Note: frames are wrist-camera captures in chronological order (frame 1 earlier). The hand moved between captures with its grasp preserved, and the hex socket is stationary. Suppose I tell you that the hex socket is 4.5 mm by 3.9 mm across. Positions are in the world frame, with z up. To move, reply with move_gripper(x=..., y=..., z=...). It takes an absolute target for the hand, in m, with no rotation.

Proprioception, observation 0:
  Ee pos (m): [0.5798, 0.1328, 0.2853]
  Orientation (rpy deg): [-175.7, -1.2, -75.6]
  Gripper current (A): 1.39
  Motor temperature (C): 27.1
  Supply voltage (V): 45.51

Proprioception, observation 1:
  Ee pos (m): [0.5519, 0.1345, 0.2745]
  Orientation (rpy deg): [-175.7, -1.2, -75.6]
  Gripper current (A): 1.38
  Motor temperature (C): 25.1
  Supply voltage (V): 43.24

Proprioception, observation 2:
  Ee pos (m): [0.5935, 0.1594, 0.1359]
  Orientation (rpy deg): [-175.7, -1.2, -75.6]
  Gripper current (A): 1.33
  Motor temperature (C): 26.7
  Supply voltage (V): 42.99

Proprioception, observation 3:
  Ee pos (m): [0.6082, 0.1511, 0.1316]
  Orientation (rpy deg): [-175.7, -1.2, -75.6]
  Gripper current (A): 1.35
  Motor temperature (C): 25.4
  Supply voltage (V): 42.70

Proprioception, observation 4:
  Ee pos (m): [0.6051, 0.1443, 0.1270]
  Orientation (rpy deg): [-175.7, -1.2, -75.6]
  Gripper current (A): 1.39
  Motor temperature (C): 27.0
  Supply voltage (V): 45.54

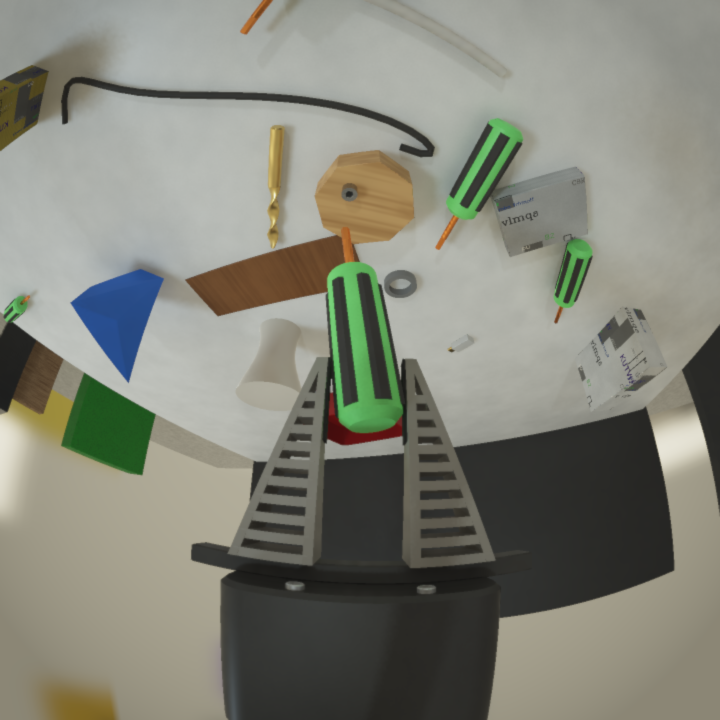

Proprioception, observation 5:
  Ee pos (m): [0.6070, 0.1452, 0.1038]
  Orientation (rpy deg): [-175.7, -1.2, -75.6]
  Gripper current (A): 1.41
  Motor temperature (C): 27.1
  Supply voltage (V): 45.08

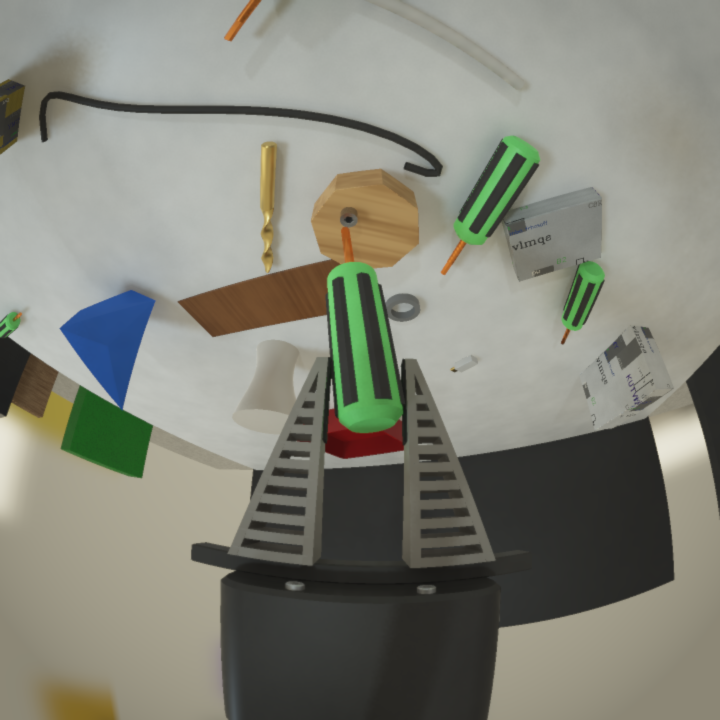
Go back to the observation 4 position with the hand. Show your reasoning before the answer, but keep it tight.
Now at [0.6070, 0.1452, 0.1038]
Move by [-0.0019, -0.0009, 0.0232]
x: 0.6070 - 0.0019 = 0.6051
y: 0.1452 - 0.0009 = 0.1443
z: 0.1038 + 0.0232 = 0.1270
So: move_gripper(x=0.6051, y=0.1443, z=0.1270)
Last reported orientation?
[-175.7, -1.2, -75.6]
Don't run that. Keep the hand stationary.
move_gripper(x=0.6070, y=0.1452, z=0.1038)
